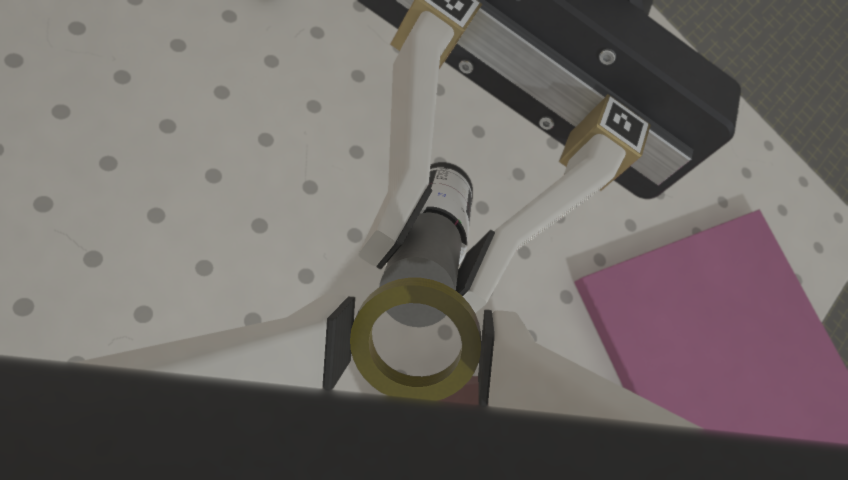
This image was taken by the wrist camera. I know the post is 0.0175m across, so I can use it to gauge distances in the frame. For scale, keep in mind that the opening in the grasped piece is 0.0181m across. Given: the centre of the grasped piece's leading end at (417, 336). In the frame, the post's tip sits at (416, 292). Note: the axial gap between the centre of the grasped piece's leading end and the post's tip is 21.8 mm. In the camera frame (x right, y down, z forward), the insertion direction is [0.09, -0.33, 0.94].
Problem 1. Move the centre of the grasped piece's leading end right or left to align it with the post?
left
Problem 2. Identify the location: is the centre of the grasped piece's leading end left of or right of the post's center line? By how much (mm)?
right, 2 mm
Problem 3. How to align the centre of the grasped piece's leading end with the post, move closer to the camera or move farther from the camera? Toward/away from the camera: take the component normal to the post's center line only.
farther
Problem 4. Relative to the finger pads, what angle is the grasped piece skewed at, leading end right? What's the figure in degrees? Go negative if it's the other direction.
0
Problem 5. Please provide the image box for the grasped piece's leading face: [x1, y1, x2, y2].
[354, 276, 481, 391]
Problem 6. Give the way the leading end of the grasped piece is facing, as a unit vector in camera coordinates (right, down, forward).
[0.09, -0.33, 0.94]
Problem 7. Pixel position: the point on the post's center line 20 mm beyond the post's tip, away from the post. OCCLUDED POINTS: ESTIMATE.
(406, 333)
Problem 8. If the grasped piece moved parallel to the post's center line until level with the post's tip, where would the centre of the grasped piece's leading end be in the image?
(427, 291)
